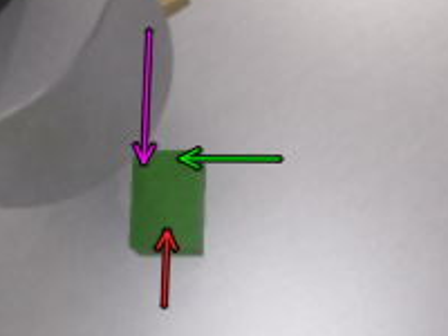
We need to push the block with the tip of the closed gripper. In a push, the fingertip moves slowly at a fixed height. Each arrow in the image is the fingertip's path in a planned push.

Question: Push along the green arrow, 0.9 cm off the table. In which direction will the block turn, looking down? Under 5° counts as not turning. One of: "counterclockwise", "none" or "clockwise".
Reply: counterclockwise
